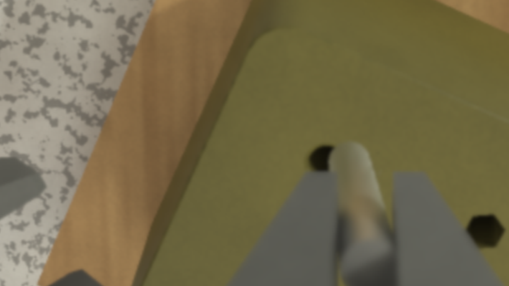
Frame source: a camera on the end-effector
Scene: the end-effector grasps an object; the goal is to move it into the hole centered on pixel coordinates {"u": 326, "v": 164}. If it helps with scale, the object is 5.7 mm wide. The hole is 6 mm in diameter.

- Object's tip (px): (349, 161)
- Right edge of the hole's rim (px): (345, 165)
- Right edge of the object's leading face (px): (369, 162)
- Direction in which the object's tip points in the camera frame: [-0.04, -0.16, 0.99]
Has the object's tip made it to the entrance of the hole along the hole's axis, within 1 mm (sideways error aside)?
No
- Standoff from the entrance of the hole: 23 mm
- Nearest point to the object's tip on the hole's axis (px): (322, 226)
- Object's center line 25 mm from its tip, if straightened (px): (347, 238)
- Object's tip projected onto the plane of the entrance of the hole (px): (350, 104)
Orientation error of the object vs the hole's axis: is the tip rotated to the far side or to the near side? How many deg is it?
14.1° to the far side
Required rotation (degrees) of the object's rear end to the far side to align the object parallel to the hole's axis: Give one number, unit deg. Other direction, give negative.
14.1
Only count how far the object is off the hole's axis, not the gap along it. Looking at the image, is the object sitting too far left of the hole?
No
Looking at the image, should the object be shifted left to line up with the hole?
Yes
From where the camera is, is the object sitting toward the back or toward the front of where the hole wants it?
front
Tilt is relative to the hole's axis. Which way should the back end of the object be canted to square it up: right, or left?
It should be canted left.
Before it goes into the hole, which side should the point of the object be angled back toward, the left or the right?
It should be angled back toward the right.
